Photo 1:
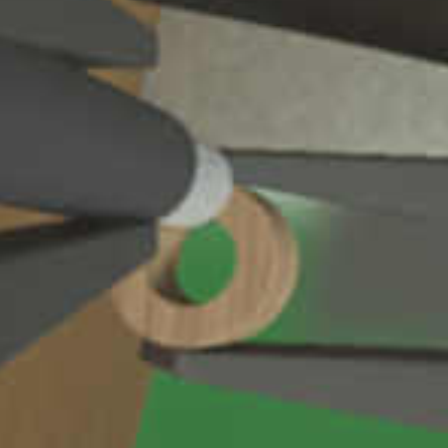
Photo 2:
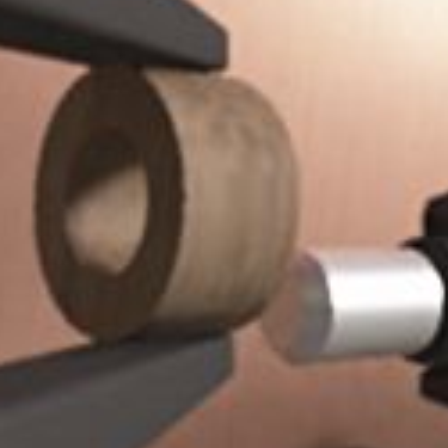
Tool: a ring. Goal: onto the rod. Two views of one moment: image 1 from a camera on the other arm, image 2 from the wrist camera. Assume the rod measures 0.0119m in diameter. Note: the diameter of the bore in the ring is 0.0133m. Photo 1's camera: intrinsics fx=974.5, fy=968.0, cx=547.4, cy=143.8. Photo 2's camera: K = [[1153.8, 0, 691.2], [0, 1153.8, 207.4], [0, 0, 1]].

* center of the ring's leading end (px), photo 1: [190, 259]
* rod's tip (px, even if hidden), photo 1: [192, 184]
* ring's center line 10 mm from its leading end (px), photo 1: [214, 262]
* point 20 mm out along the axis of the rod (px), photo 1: [238, 200]
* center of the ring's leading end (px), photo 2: [221, 205]
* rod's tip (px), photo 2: [280, 308]
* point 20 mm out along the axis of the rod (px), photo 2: [81, 319]
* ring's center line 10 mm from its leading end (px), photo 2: [120, 202]
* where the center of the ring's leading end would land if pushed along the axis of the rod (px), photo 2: [279, 207]
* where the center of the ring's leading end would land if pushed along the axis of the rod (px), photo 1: [172, 257]
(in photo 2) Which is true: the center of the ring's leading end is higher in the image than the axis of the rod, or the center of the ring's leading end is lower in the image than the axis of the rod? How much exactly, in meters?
higher, 0.0102 m
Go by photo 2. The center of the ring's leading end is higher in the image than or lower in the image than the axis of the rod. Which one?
higher
